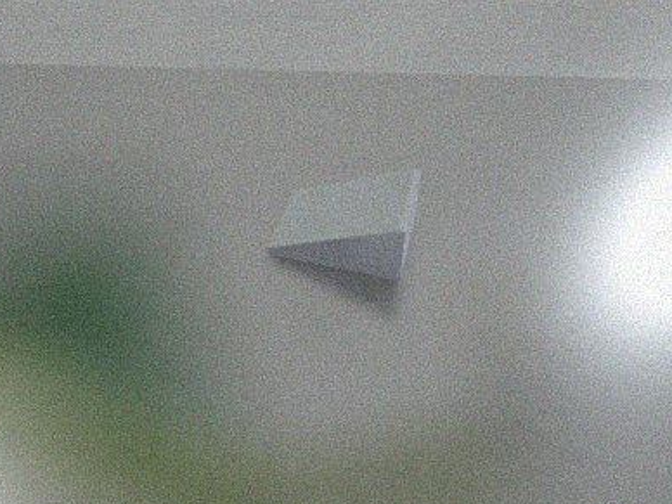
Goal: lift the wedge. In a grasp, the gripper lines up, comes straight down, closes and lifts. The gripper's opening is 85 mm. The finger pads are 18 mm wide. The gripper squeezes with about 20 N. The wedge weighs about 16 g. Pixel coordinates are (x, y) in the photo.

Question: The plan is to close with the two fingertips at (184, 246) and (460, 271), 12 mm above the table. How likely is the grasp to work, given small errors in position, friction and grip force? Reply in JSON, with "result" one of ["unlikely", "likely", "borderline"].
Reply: {"result": "unlikely"}
